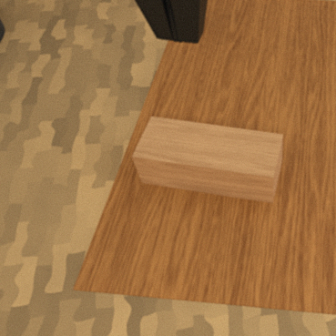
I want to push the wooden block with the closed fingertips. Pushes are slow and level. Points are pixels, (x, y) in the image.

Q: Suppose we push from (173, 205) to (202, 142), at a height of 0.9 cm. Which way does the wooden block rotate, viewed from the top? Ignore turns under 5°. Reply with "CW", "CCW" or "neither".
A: CW
